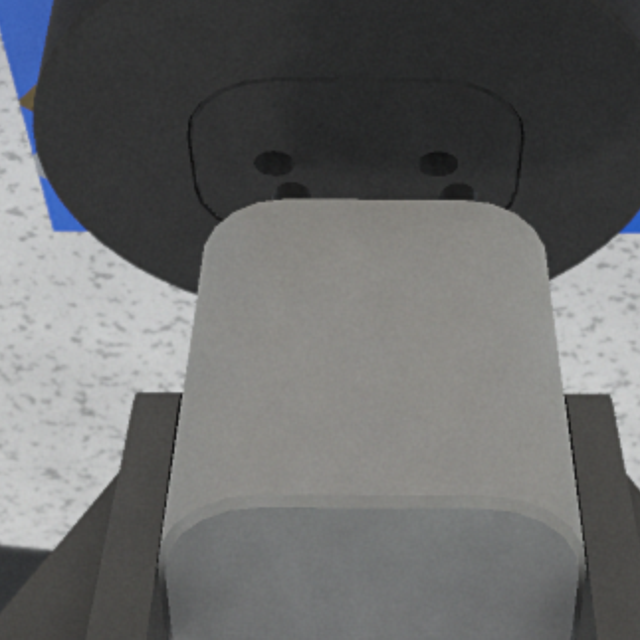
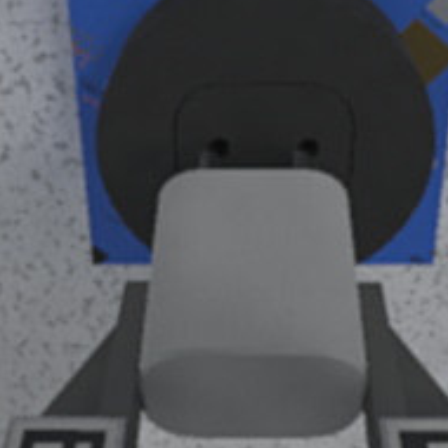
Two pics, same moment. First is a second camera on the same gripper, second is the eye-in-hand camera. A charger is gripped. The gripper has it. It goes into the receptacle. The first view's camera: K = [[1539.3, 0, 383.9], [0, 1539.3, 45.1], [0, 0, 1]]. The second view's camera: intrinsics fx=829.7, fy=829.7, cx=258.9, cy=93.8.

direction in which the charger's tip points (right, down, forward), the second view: [0.00, -0.64, 0.77]

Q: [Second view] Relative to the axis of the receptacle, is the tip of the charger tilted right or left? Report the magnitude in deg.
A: 0°
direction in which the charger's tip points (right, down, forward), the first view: [0.00, -0.55, 0.83]
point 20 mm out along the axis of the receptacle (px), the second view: (264, 198)

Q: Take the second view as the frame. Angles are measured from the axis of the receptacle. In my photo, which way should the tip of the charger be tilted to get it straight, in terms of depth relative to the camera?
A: Away from the camera

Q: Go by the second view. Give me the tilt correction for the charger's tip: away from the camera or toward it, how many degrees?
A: Away from the camera, 15°
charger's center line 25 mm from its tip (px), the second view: (253, 250)
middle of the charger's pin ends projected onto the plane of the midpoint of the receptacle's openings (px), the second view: (253, 146)

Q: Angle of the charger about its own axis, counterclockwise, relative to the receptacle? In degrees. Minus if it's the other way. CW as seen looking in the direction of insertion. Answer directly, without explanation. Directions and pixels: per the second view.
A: 0
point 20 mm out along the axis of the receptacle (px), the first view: (353, 312)
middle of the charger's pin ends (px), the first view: (375, 194)
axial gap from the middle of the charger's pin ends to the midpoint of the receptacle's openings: 4.1 mm
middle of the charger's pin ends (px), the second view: (253, 156)
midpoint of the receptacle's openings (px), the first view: (356, 164)
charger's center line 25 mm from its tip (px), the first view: (373, 351)
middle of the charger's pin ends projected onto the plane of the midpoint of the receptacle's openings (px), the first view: (375, 165)
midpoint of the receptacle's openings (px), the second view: (263, 148)
